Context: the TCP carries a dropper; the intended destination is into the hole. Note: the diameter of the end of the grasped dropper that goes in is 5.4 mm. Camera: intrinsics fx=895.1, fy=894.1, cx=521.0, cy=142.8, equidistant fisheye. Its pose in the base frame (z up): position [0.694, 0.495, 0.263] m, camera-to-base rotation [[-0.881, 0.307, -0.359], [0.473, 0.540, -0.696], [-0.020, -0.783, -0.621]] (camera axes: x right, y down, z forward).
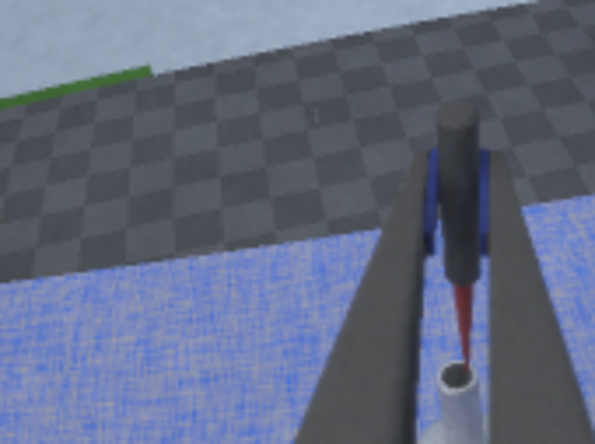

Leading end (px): [467, 371]
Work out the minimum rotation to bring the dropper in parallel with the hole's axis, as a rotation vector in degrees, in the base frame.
[1, 2, 0]
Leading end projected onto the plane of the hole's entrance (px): [467, 373]
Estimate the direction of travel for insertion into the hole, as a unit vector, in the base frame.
[0.00, 0.00, -1.00]
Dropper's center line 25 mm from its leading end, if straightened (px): [460, 305]
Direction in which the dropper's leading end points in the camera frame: [-0.02, 0.79, 0.62]
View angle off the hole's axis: 37°
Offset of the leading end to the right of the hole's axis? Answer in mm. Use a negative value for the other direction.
+3
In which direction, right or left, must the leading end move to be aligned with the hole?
Left
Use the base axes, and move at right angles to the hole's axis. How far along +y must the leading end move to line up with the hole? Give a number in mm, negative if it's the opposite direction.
-1
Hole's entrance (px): [457, 375]
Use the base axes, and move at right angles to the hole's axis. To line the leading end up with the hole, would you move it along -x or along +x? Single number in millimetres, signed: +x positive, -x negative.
+3
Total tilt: 2°
